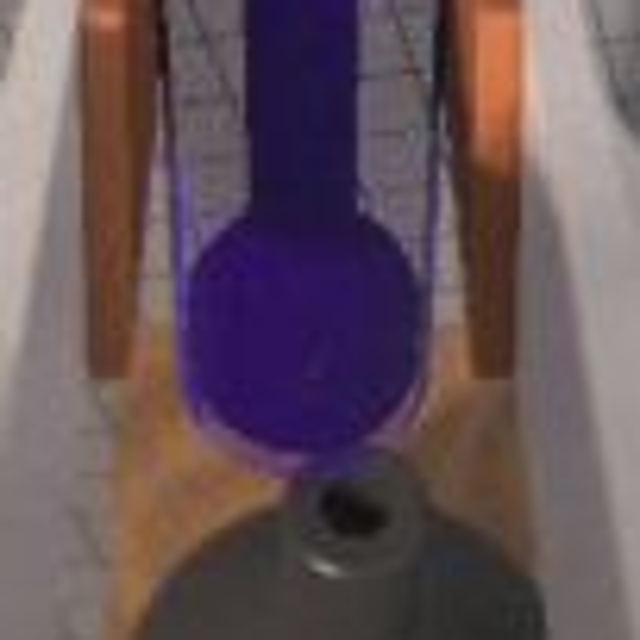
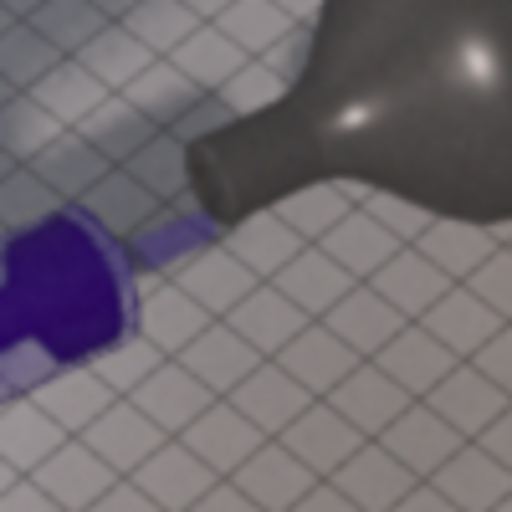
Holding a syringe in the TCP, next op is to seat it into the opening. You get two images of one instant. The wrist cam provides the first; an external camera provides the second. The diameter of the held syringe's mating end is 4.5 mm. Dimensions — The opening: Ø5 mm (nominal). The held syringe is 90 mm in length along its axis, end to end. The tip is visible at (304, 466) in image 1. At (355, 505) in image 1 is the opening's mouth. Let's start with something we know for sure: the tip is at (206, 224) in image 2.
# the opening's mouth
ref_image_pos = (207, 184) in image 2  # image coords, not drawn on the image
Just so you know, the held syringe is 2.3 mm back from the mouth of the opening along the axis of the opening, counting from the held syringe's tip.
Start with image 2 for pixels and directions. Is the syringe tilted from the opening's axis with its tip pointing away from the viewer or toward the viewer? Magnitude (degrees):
2° away
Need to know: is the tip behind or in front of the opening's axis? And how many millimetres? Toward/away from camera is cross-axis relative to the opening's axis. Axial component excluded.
0.5 mm in front
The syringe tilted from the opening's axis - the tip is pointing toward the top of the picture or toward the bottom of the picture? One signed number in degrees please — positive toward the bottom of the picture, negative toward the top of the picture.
+1
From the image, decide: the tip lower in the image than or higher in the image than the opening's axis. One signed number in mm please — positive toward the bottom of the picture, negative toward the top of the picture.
+3.9
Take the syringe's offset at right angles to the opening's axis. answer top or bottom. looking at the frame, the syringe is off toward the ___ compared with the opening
bottom
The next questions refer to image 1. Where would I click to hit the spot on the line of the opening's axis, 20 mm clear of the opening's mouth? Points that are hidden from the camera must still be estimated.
(359, 345)
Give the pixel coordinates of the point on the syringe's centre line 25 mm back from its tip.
(303, 271)
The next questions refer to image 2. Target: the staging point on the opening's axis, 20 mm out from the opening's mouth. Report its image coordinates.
(53, 258)
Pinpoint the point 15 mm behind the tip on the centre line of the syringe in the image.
(92, 277)
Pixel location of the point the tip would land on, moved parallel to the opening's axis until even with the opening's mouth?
(224, 216)
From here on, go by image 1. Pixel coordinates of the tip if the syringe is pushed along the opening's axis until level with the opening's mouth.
(304, 483)
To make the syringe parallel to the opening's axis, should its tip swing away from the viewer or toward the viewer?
Toward
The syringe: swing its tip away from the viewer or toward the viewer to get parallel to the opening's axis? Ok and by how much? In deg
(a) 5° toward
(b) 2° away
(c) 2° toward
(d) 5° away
c
